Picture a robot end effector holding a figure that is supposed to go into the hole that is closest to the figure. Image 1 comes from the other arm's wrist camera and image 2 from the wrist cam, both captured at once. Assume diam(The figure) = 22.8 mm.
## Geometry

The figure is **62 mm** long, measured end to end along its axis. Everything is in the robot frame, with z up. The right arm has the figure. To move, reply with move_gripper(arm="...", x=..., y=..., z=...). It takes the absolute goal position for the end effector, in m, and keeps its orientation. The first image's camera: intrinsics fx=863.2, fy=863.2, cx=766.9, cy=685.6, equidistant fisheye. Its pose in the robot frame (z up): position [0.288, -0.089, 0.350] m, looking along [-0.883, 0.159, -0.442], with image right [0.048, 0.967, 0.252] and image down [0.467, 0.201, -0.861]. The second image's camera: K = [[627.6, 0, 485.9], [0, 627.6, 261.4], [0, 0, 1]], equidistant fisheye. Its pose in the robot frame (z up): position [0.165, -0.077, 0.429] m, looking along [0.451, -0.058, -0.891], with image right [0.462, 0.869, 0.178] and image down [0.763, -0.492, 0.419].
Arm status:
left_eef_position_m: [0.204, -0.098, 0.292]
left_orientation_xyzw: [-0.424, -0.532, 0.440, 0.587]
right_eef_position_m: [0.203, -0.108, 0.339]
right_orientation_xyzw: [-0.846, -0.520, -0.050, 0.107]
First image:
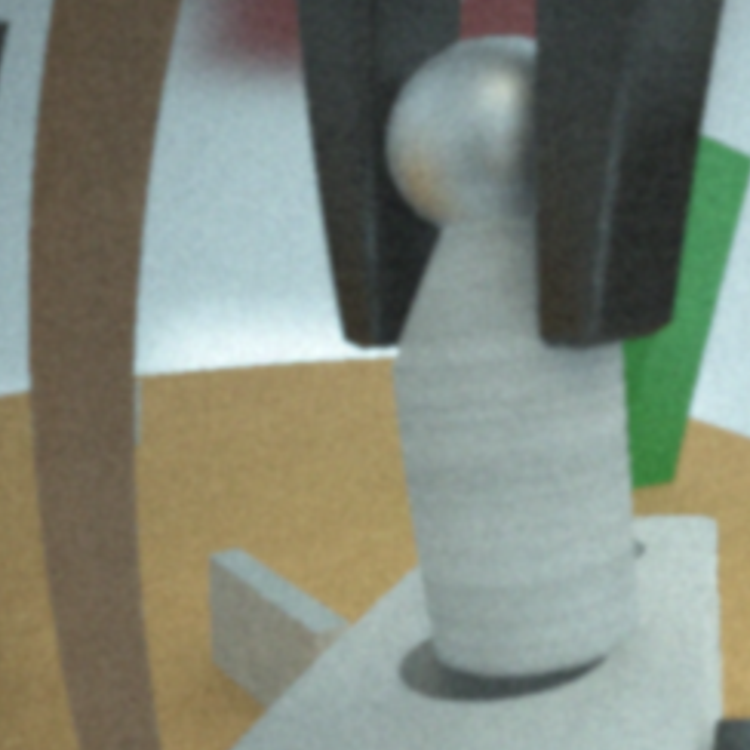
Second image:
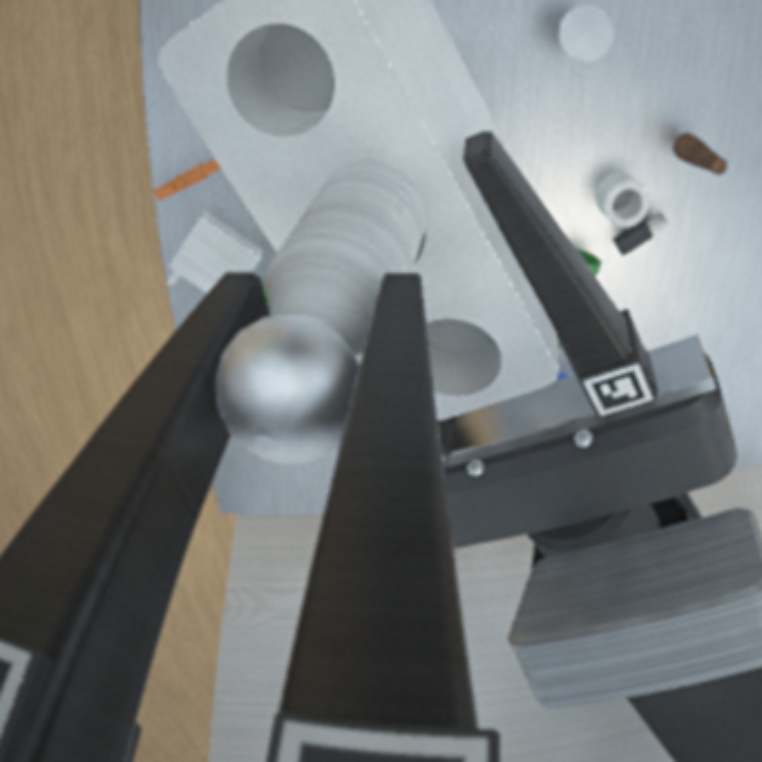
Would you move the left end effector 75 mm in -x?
move_gripper(arm="left", x=0.129, y=-0.098, z=0.292)
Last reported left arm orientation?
[-0.424, -0.532, 0.440, 0.587]
